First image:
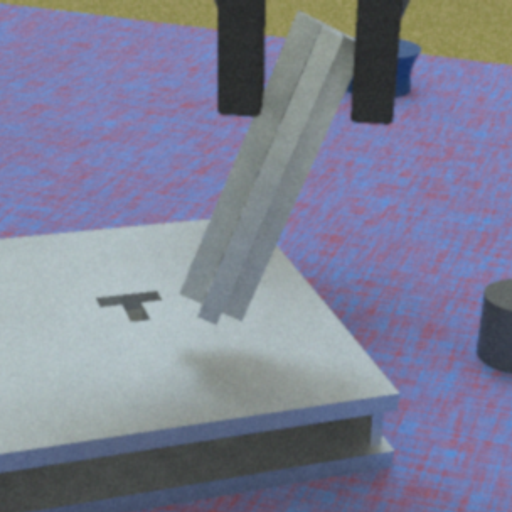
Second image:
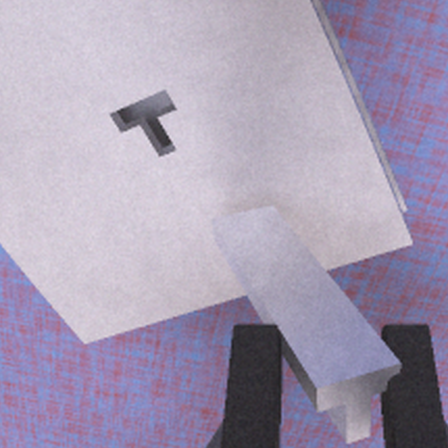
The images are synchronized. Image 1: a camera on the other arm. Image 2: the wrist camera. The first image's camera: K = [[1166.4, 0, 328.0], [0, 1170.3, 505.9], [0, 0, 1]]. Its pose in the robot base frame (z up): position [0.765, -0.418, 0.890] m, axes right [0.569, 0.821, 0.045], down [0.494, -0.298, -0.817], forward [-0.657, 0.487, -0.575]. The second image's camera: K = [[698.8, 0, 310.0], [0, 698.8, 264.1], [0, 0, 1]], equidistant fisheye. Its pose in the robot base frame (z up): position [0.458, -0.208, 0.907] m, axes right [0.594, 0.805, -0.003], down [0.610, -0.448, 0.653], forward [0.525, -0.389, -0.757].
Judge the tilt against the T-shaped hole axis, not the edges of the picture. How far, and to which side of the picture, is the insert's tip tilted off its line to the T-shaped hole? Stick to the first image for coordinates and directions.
24° to the left
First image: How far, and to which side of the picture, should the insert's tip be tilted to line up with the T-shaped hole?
24° to the right
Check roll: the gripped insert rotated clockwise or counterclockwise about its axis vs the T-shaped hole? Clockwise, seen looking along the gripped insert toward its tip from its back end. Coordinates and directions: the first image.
clockwise
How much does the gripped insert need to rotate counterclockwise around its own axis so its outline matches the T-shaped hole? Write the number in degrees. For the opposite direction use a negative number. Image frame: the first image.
+22
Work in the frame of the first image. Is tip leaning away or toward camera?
toward
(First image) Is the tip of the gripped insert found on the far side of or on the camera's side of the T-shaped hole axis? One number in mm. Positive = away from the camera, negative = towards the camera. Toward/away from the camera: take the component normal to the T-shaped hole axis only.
-29.9
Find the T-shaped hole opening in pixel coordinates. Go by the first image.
x=133, y=307
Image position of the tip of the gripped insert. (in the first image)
x=209, y=310
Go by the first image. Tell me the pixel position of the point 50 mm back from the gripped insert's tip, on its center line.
x=295, y=114
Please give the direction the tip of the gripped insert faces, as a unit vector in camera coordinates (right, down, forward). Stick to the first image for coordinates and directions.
[-0.42, 0.81, 0.40]
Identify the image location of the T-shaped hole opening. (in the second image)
x=152, y=128
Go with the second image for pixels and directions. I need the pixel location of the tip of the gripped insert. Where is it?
x=244, y=239
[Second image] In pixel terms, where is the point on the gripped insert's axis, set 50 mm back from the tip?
x=318, y=349
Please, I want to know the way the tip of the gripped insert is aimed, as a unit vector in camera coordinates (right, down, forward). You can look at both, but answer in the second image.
[-0.38, -0.48, 0.79]
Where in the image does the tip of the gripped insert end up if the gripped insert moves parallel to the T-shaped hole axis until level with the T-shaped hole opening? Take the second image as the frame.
x=248, y=210
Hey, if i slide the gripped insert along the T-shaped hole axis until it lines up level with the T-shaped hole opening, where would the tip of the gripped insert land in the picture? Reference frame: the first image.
x=210, y=359
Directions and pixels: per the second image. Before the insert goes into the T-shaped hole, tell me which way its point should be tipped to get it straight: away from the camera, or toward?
Toward
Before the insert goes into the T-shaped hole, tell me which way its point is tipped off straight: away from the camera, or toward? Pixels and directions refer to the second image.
Away
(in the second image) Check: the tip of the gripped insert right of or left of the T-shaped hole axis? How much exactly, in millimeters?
right, 30.0 mm
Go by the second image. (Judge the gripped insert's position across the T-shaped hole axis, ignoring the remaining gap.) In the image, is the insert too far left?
No
